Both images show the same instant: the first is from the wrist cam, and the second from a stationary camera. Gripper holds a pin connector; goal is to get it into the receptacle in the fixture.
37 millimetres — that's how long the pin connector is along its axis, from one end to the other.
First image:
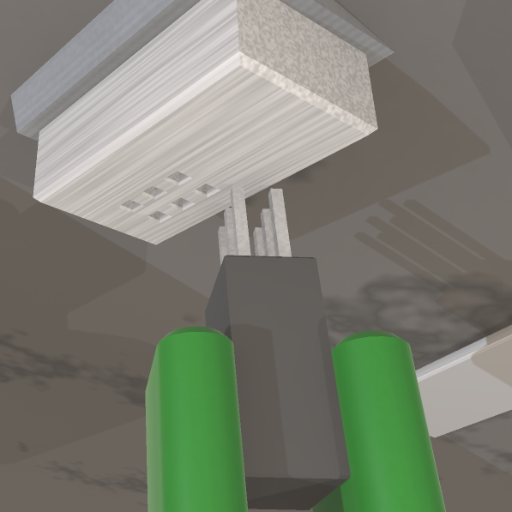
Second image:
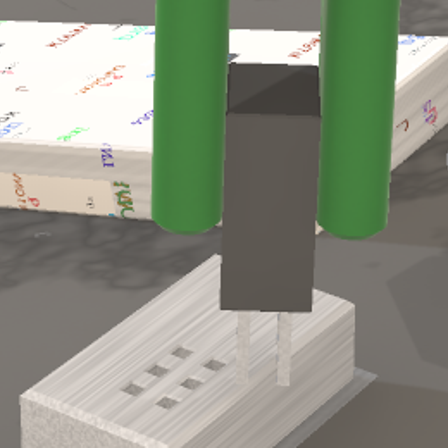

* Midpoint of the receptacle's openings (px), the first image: (167, 198)
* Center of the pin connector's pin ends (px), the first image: (248, 211)
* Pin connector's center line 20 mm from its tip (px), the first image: (263, 349)
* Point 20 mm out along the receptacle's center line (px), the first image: (168, 336)
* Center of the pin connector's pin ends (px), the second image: (262, 361)
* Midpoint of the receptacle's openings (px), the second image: (174, 375)
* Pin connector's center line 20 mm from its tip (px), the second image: (268, 217)
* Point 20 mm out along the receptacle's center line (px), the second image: (173, 236)
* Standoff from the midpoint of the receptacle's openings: 2 mm
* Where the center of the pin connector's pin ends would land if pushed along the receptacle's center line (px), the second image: (262, 372)
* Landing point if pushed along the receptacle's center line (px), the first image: (248, 200)

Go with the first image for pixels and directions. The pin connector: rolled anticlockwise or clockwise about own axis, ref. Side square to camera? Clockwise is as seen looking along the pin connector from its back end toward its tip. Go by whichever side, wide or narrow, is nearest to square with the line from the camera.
Clockwise

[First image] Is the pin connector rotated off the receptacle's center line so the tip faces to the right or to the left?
Left

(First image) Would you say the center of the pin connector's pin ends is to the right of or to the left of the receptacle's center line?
Right

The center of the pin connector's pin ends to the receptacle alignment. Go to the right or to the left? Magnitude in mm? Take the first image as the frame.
11 mm left

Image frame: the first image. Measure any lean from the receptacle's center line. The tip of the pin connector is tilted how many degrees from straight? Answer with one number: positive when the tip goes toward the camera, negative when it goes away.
-3°

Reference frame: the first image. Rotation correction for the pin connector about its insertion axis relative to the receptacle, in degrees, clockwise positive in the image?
+34
